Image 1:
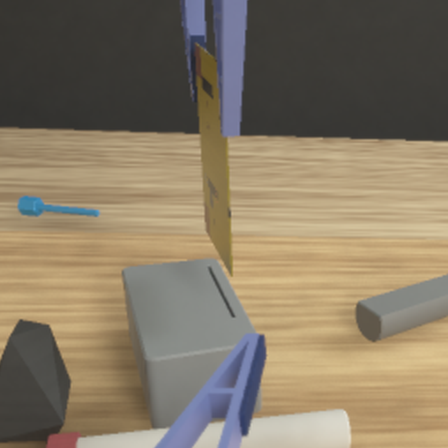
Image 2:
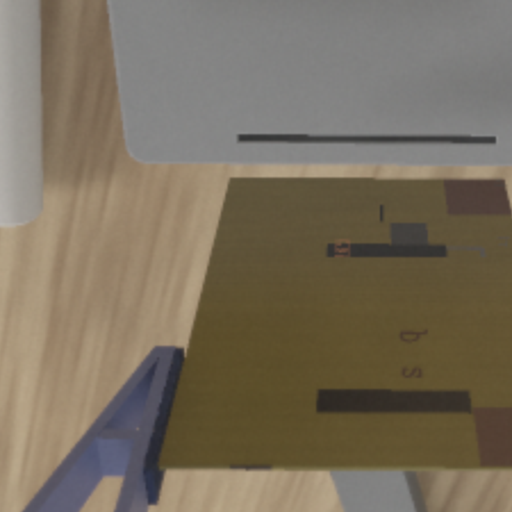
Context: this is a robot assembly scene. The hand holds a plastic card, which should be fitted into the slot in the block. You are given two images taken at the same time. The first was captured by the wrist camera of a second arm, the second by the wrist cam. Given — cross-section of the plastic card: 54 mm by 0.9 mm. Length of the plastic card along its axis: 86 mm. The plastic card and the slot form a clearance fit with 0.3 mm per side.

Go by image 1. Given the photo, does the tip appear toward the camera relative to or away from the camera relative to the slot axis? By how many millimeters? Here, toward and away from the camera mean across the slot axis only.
0.0 mm

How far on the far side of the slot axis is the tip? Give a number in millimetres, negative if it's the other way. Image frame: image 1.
0.0

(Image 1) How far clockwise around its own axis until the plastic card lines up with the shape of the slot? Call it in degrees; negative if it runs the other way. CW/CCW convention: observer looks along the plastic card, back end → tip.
0.0

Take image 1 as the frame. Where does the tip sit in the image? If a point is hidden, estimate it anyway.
[218, 252]

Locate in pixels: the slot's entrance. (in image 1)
[220, 289]

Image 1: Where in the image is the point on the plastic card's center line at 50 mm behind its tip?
[213, 143]

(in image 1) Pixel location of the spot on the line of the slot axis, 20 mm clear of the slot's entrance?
[218, 250]

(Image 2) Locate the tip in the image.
[367, 179]

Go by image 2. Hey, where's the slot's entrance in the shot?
[367, 139]

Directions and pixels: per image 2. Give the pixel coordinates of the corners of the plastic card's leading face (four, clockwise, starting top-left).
[236, 176], [497, 178], [496, 182], [237, 180]

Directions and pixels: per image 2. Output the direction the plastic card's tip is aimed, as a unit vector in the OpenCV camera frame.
[0.00, -0.55, 0.84]

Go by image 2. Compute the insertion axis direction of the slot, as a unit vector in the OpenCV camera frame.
[0.00, -0.55, 0.84]

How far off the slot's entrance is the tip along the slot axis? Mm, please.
19.3 mm

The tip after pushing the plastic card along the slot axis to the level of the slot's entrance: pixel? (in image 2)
[367, 139]

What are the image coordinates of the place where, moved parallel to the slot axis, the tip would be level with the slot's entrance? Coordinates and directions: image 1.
[220, 289]
